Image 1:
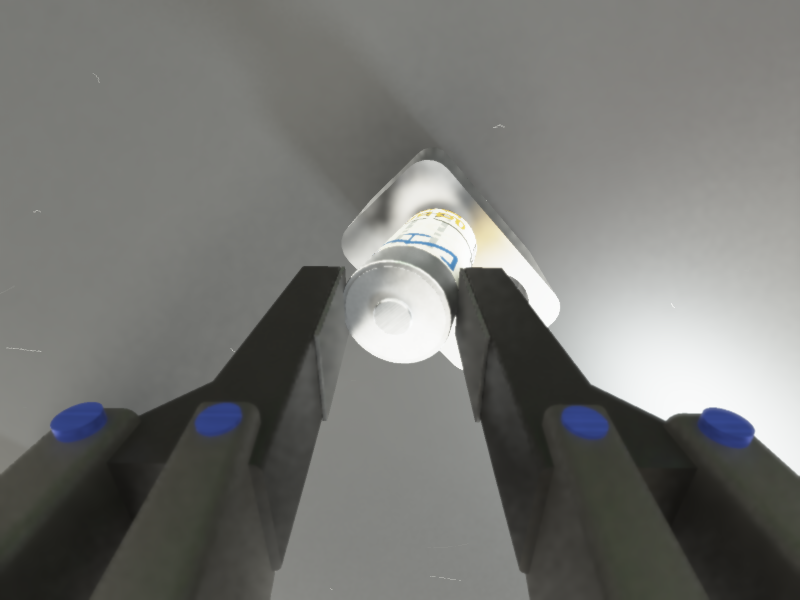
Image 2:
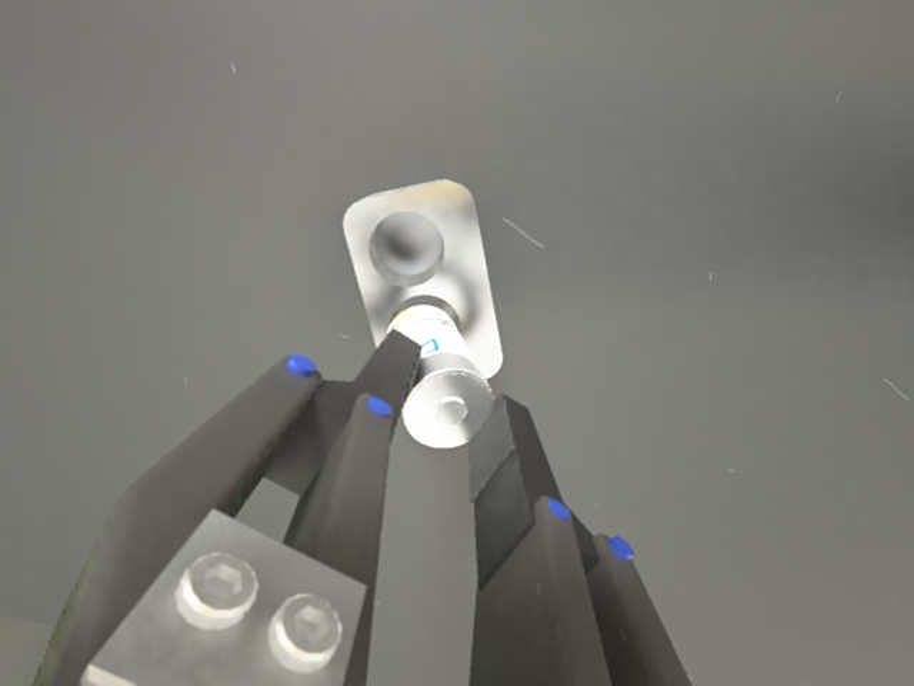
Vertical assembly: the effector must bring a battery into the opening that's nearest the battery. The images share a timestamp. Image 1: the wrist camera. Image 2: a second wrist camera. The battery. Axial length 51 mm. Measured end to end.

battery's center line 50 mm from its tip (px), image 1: (393, 315)
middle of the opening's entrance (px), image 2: (425, 328)
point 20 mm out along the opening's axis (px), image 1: (434, 267)
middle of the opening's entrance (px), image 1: (436, 247)

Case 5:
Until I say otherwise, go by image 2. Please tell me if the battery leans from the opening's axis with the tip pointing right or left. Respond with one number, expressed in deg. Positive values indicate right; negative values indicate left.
-8.8

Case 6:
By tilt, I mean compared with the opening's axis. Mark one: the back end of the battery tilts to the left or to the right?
right
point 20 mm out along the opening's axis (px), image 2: (426, 346)
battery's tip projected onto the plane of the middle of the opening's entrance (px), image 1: (437, 241)

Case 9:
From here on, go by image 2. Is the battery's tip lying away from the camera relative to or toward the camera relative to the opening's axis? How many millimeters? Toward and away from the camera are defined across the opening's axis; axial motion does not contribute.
away, 1.6 mm

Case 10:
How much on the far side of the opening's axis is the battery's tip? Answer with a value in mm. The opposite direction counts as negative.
1.6
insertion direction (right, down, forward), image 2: [-0.07, -0.34, 0.94]
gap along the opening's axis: 6.6 mm

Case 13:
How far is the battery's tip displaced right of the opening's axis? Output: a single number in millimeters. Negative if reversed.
-1.5

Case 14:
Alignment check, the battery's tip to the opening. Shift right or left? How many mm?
right, 1.5 mm

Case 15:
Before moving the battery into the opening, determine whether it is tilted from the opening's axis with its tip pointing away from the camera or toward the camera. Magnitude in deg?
toward, 5.0°

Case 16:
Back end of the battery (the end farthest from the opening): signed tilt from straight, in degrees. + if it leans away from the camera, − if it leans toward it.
5.0°
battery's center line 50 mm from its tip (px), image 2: (449, 410)
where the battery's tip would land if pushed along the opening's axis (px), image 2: (421, 332)
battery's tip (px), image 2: (421, 338)
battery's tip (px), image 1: (437, 247)

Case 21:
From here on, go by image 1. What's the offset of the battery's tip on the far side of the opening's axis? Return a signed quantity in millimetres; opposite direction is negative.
-2.1
